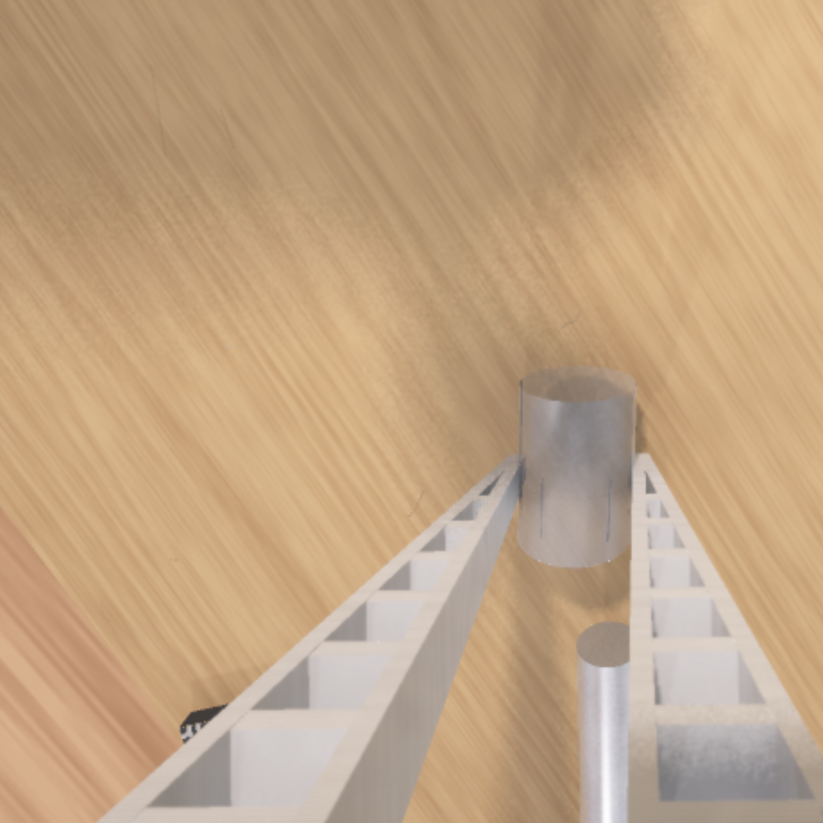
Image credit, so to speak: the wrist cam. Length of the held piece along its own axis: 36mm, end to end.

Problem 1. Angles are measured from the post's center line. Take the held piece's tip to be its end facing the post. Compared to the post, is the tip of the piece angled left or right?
Left.
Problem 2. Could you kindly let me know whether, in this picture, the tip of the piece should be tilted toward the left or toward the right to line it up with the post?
The tip should be tilted toward the right.
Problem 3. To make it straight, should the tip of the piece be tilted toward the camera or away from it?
The tip should be tilted 2° away from the camera.
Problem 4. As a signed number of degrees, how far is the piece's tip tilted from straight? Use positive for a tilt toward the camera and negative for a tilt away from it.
+2°
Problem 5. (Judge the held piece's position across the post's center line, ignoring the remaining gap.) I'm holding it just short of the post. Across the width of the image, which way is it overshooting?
To the left.
